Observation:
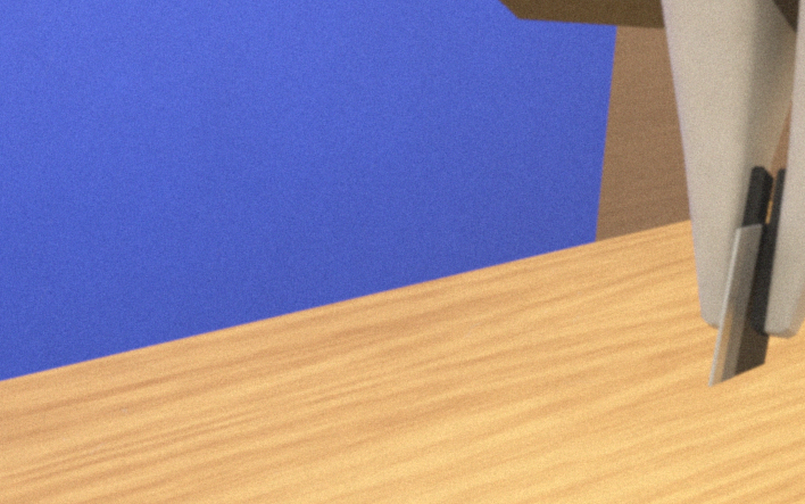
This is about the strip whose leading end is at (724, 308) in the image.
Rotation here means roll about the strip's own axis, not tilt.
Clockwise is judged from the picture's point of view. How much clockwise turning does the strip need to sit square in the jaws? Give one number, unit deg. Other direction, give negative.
-5
